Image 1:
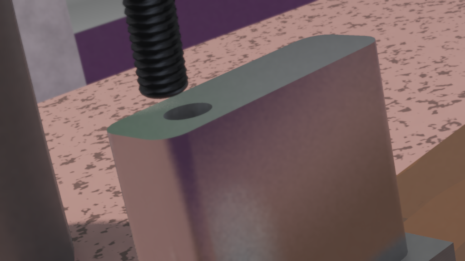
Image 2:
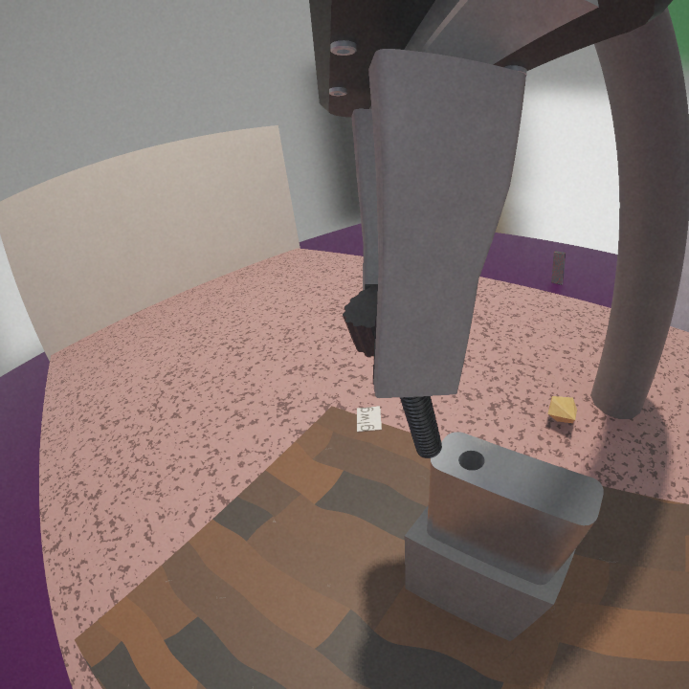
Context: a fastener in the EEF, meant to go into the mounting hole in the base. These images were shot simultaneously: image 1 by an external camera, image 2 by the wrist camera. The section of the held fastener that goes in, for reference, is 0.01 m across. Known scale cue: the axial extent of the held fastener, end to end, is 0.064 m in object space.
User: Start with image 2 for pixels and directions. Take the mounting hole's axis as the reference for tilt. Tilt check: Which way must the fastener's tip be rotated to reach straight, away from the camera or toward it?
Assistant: The tip must be rotated 8° toward the camera.
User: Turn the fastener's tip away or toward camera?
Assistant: toward
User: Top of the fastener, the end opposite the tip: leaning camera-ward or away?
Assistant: Camera-ward
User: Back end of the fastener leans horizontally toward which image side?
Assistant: Left
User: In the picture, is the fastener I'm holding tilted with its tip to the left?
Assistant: No
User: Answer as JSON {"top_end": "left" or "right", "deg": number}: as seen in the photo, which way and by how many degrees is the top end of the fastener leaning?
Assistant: {"top_end": "left", "deg": 9}
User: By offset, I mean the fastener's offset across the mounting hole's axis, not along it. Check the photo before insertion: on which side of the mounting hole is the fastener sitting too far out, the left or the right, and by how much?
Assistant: The left, 16.9 mm
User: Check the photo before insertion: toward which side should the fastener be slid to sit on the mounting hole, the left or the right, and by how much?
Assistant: The right, 16.9 mm
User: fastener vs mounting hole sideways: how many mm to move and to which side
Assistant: 16.9 mm, right
